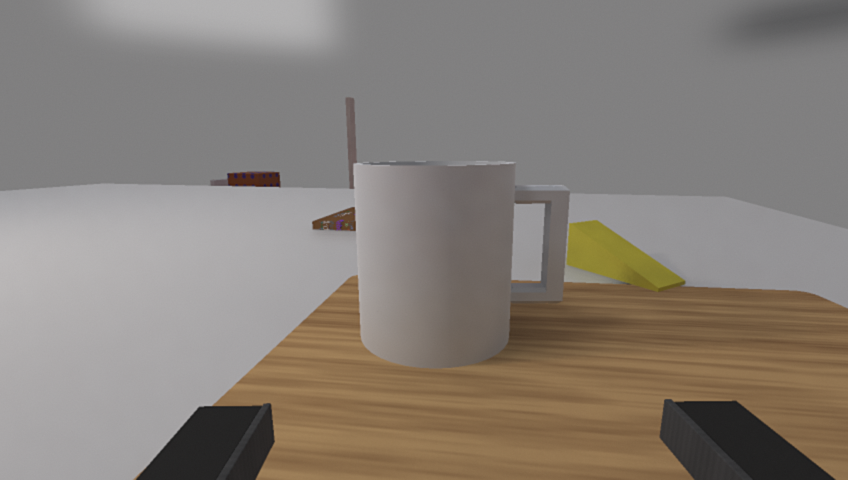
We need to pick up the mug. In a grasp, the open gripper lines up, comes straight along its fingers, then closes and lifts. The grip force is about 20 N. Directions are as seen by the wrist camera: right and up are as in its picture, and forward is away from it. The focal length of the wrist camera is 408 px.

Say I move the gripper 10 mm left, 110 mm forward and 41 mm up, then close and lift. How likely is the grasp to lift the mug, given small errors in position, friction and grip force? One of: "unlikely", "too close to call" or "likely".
too close to call
